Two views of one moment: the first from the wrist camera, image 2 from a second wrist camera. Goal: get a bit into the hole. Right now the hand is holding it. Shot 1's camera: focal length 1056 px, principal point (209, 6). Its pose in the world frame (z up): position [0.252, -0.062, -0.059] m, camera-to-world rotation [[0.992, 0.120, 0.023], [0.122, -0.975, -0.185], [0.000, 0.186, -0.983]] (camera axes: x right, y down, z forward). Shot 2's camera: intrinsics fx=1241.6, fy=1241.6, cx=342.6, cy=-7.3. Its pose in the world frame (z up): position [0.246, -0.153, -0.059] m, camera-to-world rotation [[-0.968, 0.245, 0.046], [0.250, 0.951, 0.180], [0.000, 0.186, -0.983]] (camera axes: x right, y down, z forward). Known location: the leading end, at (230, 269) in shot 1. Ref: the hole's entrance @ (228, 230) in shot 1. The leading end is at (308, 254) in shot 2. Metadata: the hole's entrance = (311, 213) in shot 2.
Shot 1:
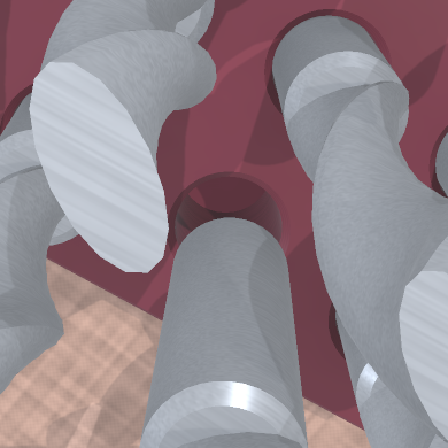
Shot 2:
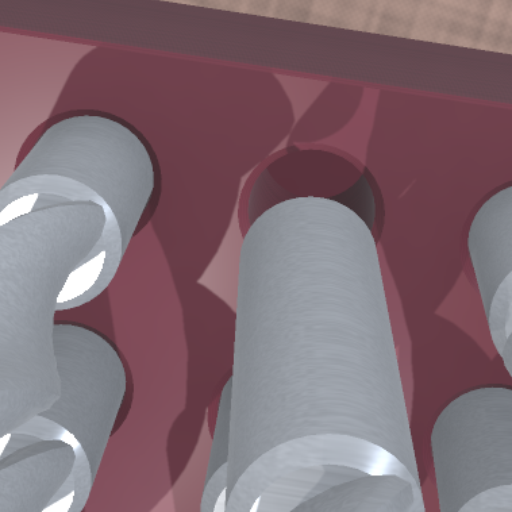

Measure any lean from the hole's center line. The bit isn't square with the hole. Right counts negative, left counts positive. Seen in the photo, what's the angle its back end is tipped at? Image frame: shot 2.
-3.3°
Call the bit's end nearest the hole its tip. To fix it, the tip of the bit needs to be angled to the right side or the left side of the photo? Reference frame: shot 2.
It needs to be angled to the right side.
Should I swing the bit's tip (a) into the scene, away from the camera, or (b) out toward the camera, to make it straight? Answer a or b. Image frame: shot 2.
a
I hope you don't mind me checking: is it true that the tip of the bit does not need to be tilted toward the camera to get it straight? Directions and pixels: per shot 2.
Yes
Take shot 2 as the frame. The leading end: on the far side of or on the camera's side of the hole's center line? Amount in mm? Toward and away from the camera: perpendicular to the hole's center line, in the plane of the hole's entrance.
0.0 mm
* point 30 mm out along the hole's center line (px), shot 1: (234, 362)
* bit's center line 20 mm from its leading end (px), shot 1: (227, 352)
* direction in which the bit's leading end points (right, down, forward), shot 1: [0.03, -0.12, 0.99]
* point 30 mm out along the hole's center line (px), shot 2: (301, 356)
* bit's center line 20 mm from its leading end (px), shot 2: (315, 370)
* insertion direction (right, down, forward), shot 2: [0.00, -0.19, 0.98]
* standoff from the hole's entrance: 10.5 mm
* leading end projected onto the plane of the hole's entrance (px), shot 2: (311, 213)
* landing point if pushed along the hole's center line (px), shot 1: (228, 231)
